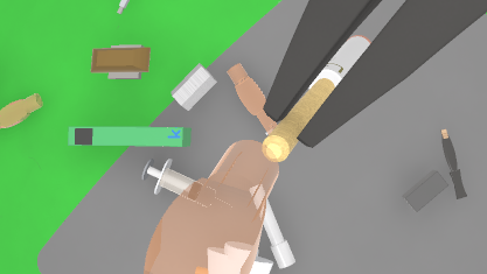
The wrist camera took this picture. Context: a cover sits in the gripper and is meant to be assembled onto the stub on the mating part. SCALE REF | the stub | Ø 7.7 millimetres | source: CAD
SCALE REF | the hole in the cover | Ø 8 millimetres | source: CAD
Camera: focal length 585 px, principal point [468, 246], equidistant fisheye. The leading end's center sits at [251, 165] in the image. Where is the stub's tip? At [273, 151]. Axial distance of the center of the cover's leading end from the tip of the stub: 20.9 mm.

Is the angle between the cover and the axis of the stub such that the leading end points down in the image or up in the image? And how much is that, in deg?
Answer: up, 7°

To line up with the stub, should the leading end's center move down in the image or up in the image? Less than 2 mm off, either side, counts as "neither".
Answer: down

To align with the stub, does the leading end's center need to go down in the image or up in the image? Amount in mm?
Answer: down, 5 mm

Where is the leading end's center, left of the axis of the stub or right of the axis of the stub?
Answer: right

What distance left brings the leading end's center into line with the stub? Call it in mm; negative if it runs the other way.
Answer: +2
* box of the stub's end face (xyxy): [266, 143, 281, 158]
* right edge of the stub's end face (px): [281, 150]
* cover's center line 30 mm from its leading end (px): [206, 245]
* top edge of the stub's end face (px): [272, 143]
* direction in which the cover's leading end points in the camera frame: [-0.01, -0.61, 0.79]
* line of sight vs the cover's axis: 35°
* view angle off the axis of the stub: 28°
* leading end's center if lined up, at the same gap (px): [248, 184]
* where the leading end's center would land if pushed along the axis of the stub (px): [277, 133]
